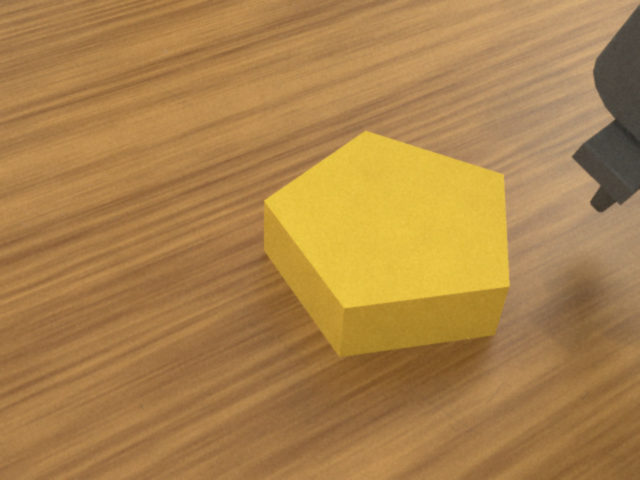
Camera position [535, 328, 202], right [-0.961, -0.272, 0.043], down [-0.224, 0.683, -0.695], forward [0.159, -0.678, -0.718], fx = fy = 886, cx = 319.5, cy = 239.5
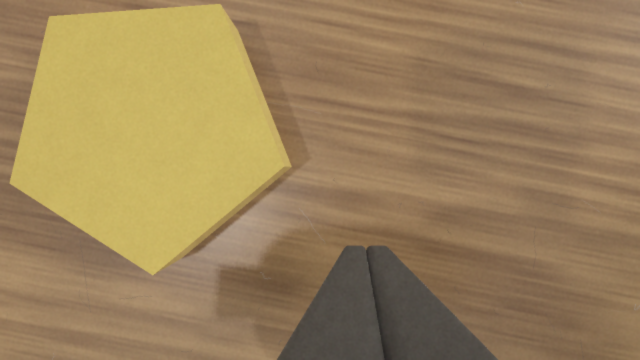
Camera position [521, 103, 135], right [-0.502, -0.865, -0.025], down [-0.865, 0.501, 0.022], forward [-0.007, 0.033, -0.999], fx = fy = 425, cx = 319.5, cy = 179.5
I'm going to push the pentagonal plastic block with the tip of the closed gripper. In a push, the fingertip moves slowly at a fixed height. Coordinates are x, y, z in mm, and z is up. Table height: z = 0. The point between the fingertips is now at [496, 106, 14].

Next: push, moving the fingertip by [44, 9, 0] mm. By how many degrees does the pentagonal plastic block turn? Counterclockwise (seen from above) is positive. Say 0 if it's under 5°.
12

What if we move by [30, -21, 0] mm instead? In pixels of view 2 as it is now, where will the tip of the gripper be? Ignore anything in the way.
[376, 124]
